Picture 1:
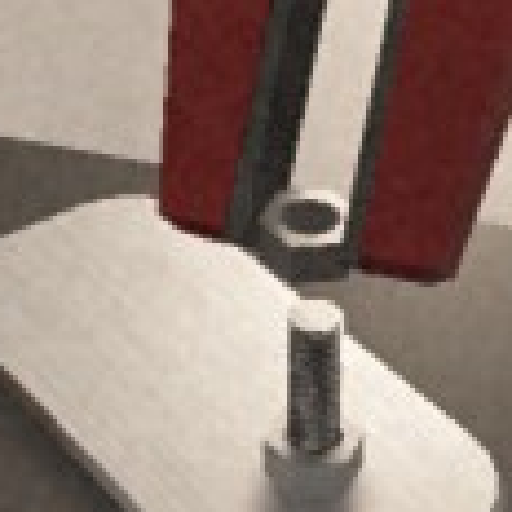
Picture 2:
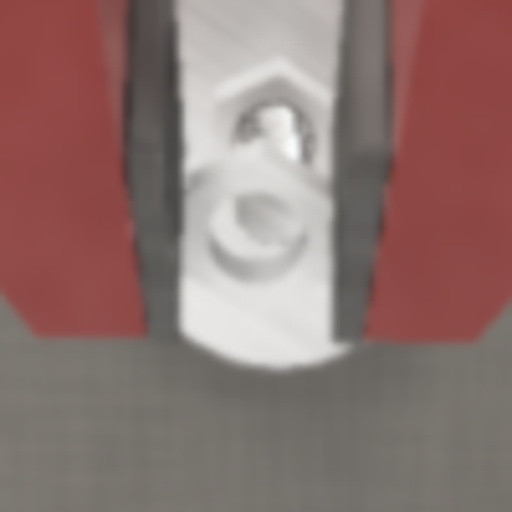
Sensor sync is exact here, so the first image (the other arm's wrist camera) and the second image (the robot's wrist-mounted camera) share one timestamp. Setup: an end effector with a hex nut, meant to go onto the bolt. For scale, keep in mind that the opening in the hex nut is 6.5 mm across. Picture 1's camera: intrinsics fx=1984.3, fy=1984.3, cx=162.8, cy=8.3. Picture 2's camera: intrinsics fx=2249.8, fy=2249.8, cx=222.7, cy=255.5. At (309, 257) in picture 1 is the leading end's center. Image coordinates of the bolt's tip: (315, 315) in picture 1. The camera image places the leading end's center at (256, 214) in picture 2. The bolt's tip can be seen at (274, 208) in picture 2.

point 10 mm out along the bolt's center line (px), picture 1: (317, 237)
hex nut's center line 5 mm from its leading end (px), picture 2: (256, 238)
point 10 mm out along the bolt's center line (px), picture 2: (274, 255)
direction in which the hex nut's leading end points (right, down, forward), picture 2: [0.02, -0.33, 0.94]
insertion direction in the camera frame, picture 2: [0.02, -0.33, 0.94]
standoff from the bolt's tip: 6.1 mm
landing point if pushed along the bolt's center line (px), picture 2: (257, 186)
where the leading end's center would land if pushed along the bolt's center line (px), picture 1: (309, 304)
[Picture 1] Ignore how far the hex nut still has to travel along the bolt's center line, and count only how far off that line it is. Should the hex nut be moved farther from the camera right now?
No
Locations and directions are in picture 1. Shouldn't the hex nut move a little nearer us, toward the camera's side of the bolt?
Yes
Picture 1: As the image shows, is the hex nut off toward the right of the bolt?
No
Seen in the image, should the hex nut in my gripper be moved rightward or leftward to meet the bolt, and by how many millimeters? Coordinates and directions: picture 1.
Rightward, 0.7 mm
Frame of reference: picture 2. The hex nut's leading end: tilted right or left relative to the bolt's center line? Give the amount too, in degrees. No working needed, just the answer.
0°
